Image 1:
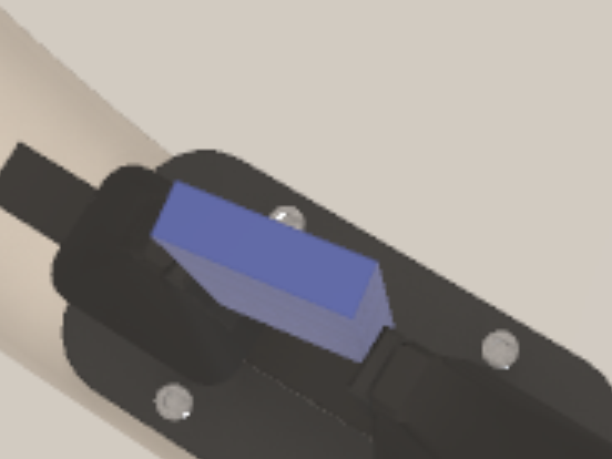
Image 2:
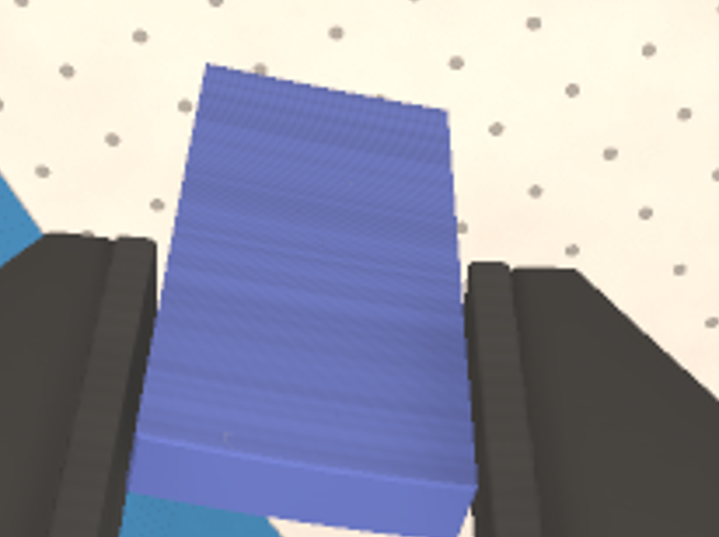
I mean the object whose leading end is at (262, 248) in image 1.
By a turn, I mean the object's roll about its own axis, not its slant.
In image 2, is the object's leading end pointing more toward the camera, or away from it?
away

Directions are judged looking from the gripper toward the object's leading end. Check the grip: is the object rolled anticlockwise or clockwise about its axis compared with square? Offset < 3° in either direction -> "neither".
clockwise

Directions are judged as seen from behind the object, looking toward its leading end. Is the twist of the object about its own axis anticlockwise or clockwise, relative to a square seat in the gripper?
clockwise
